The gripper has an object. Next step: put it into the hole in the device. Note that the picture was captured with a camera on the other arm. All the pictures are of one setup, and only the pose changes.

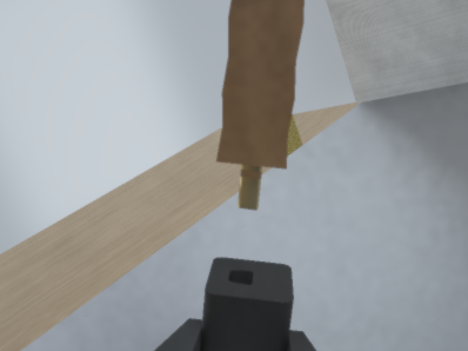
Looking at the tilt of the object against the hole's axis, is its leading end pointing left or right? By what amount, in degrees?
0°
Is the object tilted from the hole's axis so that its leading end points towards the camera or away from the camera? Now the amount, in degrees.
0°
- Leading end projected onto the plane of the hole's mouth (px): [241, 276]
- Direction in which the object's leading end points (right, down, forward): [-0.09, 0.97, 0.24]
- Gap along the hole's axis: 14.9 mm

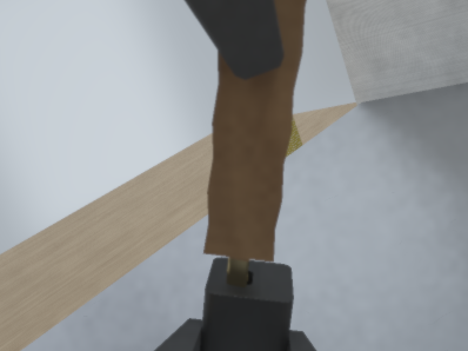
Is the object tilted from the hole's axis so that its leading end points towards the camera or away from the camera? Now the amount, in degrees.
Away, 12°
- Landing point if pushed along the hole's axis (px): [236, 281]
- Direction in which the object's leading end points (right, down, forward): [-0.08, 0.89, 0.44]
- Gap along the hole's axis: 0.8 mm

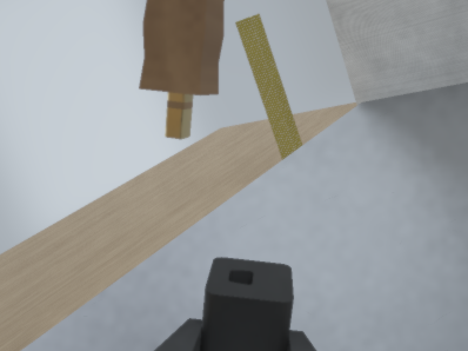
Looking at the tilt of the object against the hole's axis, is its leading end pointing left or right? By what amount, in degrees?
0°
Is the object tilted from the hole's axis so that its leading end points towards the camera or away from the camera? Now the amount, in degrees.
Towards, 3°
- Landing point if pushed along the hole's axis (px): [169, 248]
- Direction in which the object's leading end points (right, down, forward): [-0.10, 0.98, 0.19]
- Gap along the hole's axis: 24.9 mm

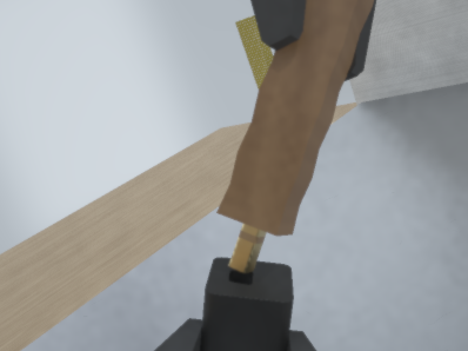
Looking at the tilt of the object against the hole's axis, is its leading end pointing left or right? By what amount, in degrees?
Left, 13°
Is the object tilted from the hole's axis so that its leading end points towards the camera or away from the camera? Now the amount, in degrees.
Towards, 13°
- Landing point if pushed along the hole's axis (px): [239, 276]
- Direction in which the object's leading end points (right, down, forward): [-0.33, 0.94, 0.03]
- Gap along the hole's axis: 1.7 mm

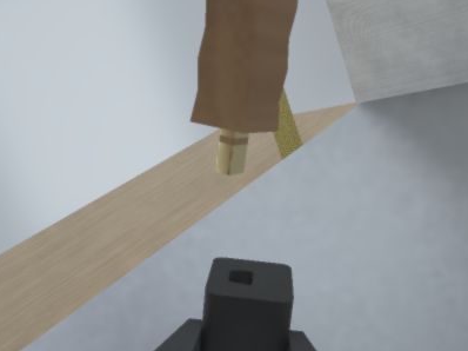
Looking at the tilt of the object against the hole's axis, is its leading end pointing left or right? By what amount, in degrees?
Left, 3°
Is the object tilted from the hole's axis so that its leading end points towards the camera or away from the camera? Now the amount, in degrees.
Towards, 2°
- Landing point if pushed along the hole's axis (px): [220, 260]
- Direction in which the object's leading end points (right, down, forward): [-0.14, 0.97, 0.20]
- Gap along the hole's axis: 19.3 mm

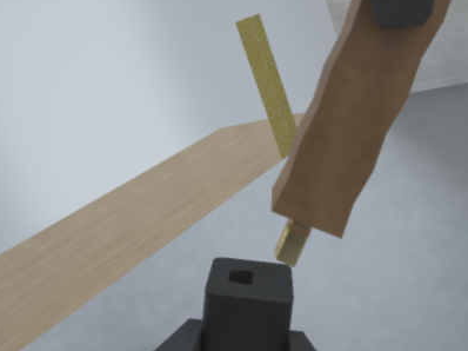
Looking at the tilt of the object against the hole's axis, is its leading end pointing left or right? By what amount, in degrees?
Left, 16°
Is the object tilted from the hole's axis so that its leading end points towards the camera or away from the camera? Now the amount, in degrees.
Away, 1°
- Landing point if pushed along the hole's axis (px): [279, 298]
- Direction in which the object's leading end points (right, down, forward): [-0.36, 0.90, 0.26]
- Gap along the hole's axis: 8.2 mm

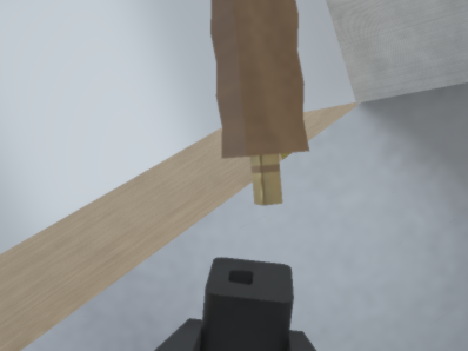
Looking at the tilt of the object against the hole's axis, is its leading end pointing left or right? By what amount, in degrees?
Right, 11°
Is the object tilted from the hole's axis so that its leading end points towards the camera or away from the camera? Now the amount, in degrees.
Towards, 11°
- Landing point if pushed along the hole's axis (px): [259, 279]
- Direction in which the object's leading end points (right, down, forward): [0.09, 1.00, 0.04]
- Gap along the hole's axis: 15.7 mm

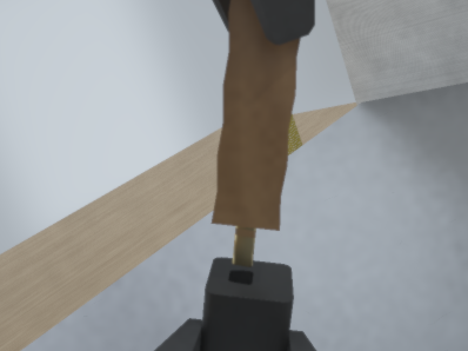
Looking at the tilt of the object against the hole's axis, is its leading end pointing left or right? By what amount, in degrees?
0°
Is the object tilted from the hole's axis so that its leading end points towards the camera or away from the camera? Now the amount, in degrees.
0°
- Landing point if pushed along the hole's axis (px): [241, 276]
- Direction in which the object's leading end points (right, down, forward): [-0.09, 0.97, 0.24]
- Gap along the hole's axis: 3.4 mm
